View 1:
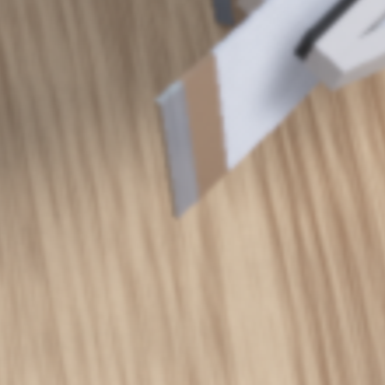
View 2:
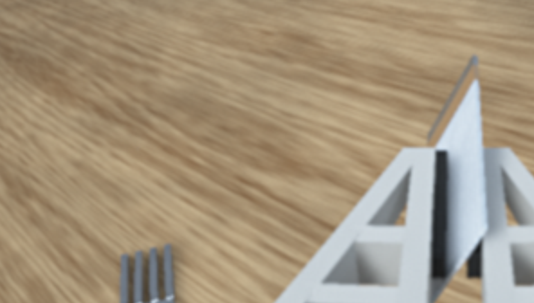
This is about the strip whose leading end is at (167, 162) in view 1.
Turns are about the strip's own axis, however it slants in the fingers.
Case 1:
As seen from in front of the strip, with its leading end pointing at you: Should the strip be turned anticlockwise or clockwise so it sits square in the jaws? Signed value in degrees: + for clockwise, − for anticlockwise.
26
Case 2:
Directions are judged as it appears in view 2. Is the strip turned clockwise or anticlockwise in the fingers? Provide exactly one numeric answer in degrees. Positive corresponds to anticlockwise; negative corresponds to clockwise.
-26
